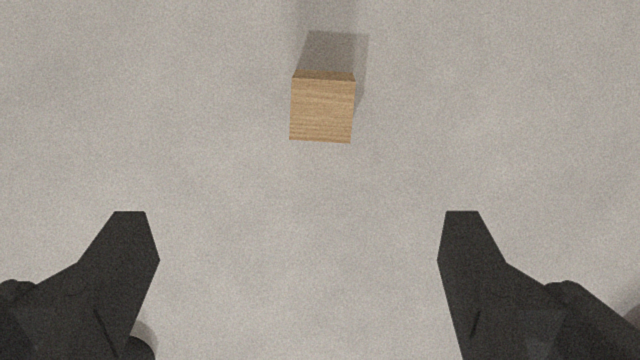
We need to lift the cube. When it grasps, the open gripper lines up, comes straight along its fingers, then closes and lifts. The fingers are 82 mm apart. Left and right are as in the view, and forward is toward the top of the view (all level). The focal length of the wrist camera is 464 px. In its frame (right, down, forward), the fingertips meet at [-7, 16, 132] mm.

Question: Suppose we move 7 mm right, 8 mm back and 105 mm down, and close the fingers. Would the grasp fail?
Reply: Yes.

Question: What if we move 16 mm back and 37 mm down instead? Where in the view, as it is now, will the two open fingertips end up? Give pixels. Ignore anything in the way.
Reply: [194, 227] and [414, 227]

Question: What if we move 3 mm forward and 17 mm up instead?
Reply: [127, 261] and [457, 261]
